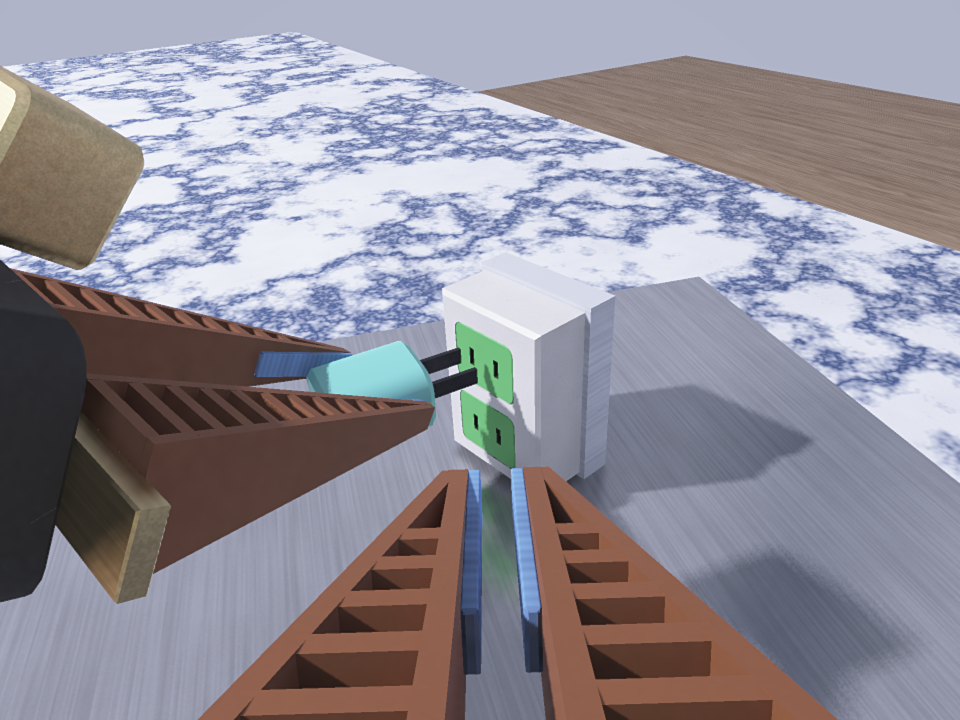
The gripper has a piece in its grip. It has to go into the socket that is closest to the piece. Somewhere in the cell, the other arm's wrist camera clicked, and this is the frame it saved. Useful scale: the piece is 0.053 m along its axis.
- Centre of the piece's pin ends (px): [468, 364]
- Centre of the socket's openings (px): [483, 362]
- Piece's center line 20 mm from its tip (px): [415, 383]
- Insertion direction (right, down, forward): [0.74, -0.39, 0.55]
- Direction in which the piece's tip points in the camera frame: [0.89, -0.30, 0.34]
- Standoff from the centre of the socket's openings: 8.5 mm
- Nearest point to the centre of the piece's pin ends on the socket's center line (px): [465, 372]
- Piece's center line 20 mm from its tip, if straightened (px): [423, 388]
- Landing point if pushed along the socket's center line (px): [487, 355]

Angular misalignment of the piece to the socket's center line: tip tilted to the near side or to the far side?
Near side

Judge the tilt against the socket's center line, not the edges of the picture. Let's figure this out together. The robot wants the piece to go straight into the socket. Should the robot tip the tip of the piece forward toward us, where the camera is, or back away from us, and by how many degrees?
Back away from us, 13 degrees.

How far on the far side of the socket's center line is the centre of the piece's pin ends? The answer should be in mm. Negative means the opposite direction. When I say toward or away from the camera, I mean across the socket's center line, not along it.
-4.1

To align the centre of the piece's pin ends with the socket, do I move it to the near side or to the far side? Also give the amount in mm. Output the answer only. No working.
4.1 mm to the far side

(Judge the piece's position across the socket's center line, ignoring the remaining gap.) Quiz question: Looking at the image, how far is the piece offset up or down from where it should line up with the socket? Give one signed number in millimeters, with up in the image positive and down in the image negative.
+1.8 mm

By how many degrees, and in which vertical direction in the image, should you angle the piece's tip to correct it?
8° up

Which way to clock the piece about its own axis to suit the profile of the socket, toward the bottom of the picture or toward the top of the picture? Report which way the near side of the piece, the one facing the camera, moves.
Up

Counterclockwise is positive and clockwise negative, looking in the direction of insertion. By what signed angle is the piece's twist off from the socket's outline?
-5°
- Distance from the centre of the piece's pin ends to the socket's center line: 4.5 mm
